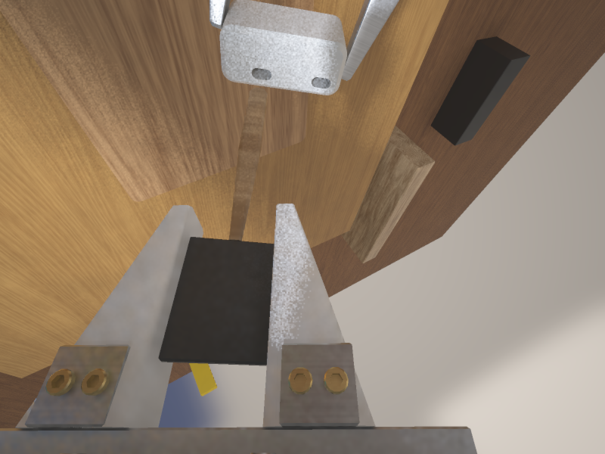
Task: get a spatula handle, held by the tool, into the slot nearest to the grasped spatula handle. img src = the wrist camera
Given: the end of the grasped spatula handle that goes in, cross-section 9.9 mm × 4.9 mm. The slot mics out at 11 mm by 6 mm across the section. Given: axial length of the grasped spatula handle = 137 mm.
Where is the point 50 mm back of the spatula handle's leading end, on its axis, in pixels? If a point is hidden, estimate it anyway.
[249, 152]
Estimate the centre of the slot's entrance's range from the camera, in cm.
19.0 cm
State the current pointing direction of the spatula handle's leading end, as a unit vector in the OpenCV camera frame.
[0.00, -0.81, 0.58]
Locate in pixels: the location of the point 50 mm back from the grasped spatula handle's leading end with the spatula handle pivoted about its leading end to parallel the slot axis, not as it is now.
[249, 152]
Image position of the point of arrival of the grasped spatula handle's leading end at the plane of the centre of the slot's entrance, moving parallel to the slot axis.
[261, 78]
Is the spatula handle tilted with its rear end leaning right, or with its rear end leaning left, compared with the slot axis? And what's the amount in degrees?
0°
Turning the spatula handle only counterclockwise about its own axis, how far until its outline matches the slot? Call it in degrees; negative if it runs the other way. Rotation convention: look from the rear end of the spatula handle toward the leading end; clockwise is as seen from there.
0
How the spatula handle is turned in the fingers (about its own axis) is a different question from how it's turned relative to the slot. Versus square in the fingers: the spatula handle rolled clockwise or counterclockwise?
clockwise
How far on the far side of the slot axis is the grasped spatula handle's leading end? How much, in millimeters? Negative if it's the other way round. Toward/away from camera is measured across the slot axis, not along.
+2.7
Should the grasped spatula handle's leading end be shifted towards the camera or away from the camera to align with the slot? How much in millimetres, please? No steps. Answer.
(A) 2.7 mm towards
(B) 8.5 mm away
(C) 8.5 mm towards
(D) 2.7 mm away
A
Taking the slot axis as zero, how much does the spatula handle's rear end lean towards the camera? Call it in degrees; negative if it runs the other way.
0
